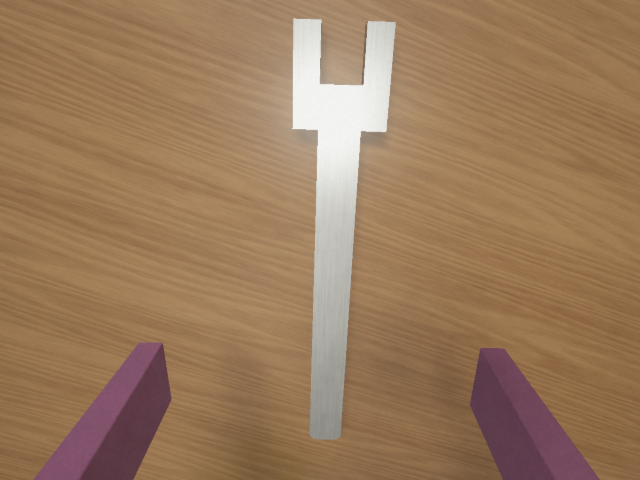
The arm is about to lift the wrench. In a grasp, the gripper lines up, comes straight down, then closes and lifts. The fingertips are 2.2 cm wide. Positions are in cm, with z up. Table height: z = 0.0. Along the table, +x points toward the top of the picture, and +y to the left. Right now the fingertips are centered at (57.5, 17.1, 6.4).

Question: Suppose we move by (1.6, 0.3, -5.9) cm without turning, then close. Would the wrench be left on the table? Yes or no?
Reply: No

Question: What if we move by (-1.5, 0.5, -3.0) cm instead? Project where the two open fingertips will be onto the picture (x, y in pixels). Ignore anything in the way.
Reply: (186, 352) and (429, 356)
